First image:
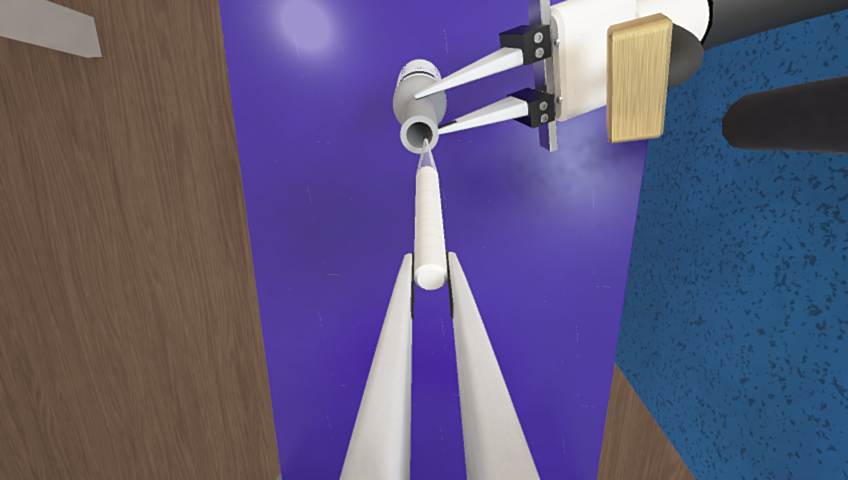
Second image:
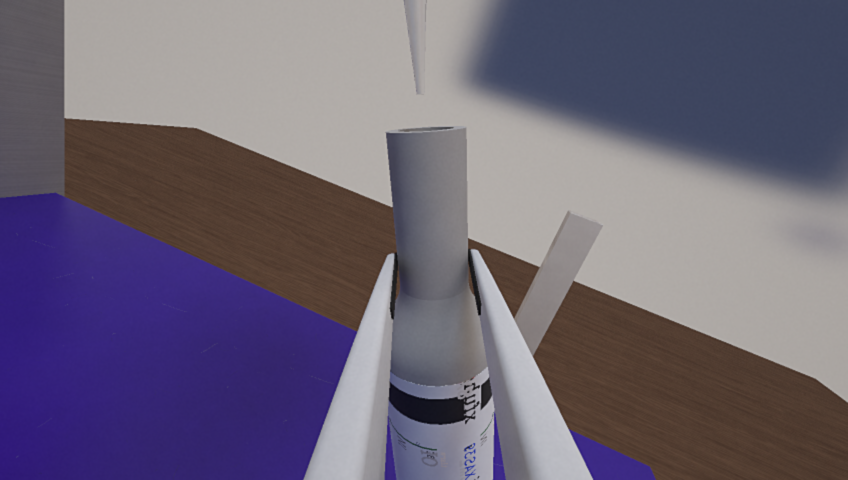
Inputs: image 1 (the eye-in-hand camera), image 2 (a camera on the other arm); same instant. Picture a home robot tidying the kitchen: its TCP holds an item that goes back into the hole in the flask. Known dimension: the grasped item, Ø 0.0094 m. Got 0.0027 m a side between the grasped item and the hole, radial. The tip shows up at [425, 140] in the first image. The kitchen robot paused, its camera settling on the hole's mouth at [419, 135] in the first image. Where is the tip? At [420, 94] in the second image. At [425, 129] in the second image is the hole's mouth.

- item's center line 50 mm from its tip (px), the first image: [427, 181]
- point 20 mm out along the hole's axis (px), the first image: [419, 148]
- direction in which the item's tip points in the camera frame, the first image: [-0.01, -0.58, 0.82]
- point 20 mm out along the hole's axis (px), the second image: [421, 42]
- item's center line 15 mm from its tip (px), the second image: [416, 23]
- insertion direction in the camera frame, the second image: [0.06, 0.93, 0.36]
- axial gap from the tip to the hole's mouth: 8.4 mm
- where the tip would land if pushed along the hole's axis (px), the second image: [422, 130]
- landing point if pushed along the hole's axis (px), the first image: [425, 135]
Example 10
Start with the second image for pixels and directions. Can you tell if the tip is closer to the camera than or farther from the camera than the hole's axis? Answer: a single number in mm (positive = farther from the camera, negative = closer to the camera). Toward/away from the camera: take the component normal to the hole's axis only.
-3.2
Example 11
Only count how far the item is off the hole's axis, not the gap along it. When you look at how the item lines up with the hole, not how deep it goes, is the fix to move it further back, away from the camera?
Yes
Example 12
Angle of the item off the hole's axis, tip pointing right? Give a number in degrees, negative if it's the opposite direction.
0
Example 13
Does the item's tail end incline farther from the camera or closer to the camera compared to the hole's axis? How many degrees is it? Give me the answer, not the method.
0°
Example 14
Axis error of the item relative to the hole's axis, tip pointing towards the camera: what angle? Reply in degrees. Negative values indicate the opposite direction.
0
